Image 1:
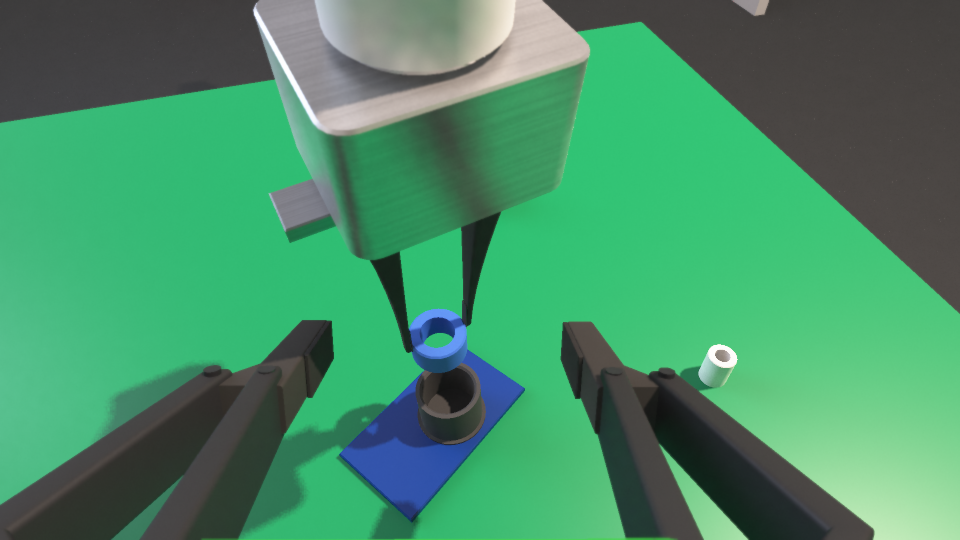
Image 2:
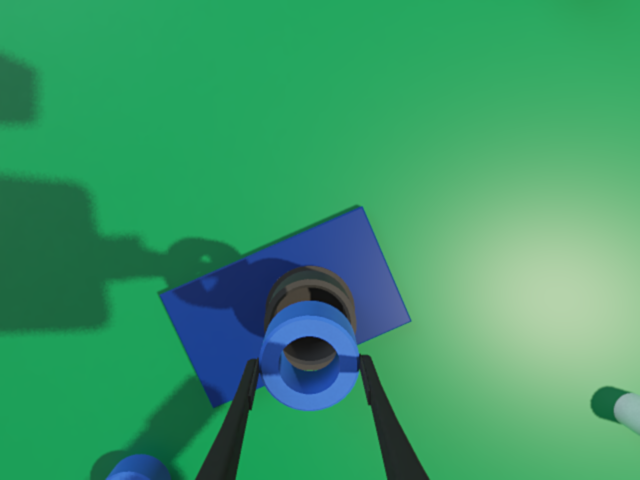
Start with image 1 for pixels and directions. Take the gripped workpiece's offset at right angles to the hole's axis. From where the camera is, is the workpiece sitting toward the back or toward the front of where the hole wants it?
back
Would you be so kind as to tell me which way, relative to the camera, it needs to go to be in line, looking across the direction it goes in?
Toward the camera
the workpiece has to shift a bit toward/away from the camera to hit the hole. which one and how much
toward, 2.6 mm
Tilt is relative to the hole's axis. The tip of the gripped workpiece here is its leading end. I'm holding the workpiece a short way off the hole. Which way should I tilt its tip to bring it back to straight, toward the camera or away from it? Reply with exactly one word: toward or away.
toward
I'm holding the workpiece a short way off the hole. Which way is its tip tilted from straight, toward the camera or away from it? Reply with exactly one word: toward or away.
away
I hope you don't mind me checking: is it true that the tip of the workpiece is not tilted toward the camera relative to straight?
Yes
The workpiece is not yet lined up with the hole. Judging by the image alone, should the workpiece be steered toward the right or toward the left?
Toward the right
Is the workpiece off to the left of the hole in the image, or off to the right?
It's off to the left.
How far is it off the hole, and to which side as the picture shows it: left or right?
1.0 mm to the left
